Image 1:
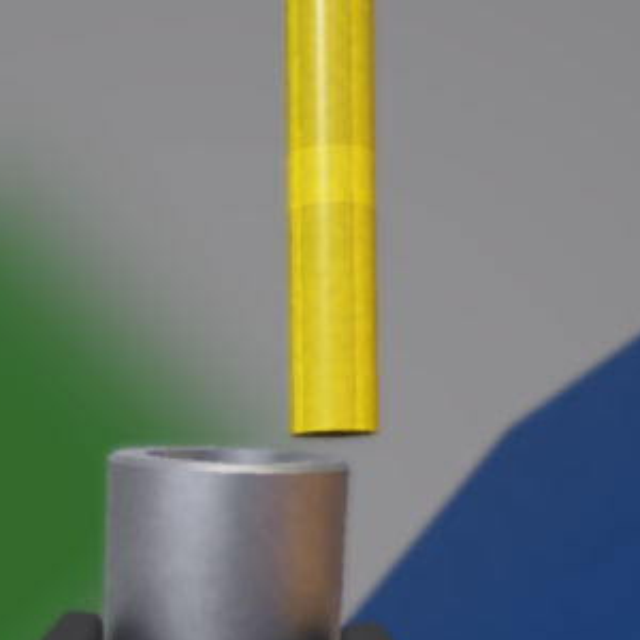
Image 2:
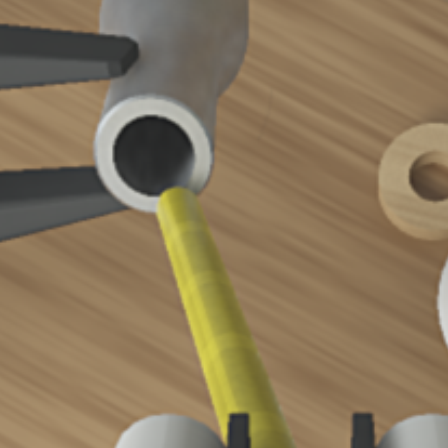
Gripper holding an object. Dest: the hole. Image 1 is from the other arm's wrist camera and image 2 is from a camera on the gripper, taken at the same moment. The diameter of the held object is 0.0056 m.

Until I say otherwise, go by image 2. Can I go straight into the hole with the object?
No. Tilt the object's tail end 8 deg left and 6 deg farther from the camera, pivoting on its leading end. Move the object 4 mm left and 6 mm closer to the camera. Then slide it straight in.
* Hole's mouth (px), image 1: (228, 455)
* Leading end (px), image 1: (333, 434)
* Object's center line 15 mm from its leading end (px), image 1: (330, 194)
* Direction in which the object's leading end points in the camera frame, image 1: [0.02, 1.00, 0.04]
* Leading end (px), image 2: (178, 209)
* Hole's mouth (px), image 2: (154, 156)
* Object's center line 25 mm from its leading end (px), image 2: (201, 276)
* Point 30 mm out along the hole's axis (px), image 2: (138, 254)
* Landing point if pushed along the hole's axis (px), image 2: (179, 205)
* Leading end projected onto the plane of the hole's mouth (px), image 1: (332, 457)
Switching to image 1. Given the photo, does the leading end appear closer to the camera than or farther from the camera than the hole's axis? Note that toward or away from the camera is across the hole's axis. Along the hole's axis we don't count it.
Farther
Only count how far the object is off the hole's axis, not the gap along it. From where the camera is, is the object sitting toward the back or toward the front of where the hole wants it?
back
